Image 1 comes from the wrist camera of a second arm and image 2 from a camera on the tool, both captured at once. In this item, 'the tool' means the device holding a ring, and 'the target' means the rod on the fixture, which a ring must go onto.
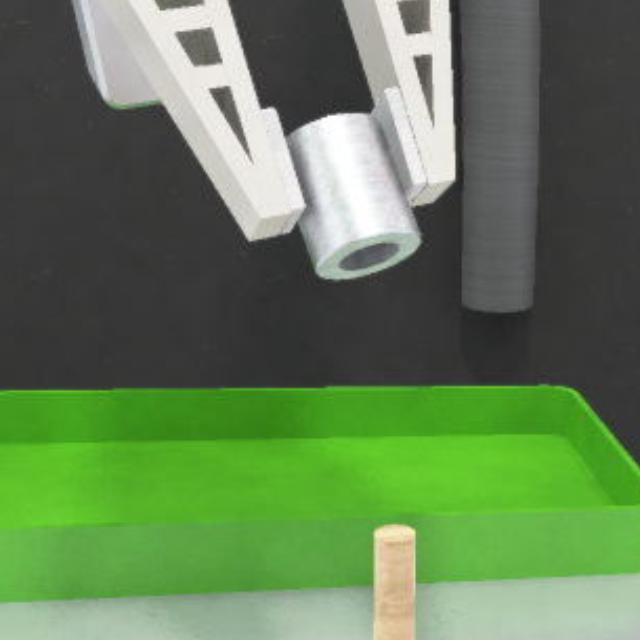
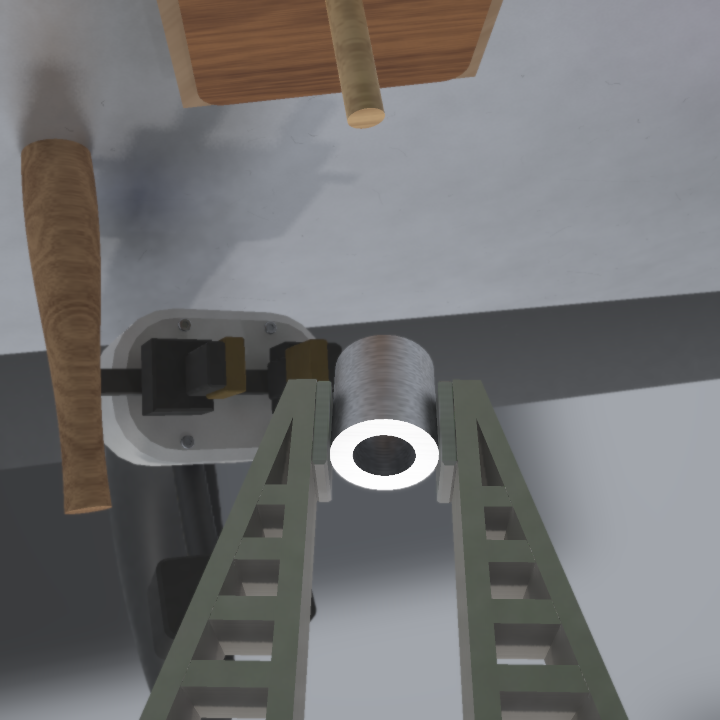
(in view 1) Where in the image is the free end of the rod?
(395, 533)
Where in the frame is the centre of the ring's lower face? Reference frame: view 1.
(369, 256)
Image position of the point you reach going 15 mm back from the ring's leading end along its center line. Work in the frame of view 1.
(338, 168)
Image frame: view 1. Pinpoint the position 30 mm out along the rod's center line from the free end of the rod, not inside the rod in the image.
(396, 365)
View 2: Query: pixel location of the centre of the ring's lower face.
(384, 370)
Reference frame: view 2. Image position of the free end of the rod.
(366, 118)
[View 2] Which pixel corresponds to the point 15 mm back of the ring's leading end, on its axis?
(384, 434)
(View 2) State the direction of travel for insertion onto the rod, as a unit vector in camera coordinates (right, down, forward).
[-0.17, -0.96, 0.23]
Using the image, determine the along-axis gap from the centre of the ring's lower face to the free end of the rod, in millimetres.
48.2 mm
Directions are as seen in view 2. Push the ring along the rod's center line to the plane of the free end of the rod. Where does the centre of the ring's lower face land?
(340, 126)
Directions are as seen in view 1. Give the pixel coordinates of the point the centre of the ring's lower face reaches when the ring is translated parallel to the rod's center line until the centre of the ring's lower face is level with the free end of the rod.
(369, 539)
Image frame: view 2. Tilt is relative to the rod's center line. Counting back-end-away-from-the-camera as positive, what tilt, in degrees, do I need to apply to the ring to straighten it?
34 degrees
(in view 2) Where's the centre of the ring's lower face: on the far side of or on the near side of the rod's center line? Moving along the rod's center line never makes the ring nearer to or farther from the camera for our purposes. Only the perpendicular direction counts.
Far side
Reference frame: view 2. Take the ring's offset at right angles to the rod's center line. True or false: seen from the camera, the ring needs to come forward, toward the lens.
True
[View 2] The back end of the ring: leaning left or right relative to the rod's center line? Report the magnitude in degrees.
Left, 7°
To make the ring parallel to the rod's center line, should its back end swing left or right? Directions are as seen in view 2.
Right
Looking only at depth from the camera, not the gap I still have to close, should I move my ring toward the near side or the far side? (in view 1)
Toward the far side.
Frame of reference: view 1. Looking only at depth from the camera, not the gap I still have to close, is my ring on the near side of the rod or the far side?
It's on the near side.
